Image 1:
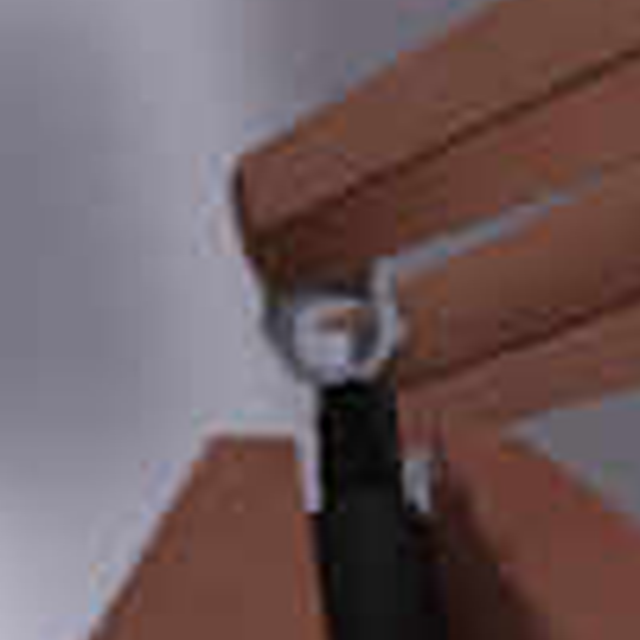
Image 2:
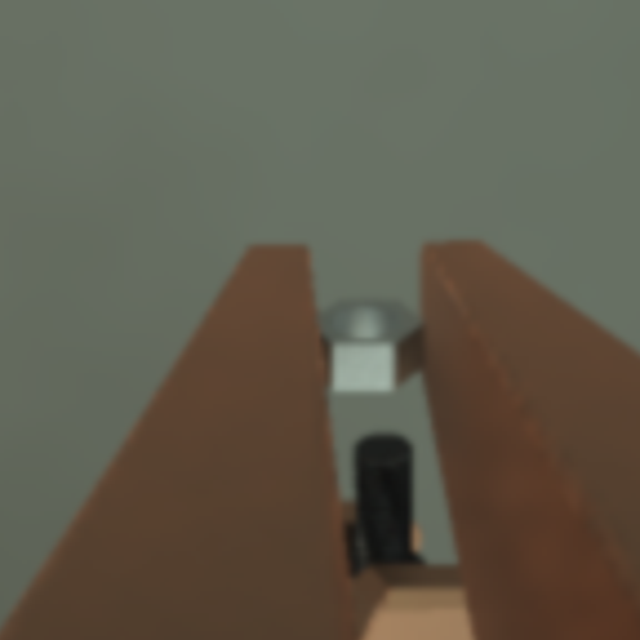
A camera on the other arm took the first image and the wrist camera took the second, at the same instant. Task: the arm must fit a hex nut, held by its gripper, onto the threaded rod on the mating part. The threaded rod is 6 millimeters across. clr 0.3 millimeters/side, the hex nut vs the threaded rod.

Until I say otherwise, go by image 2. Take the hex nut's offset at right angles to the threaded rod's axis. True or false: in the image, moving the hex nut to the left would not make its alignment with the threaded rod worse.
False
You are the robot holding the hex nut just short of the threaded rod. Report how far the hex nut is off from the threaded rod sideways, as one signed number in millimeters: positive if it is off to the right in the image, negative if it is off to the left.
-1.4 mm
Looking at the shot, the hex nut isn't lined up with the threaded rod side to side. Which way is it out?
Left
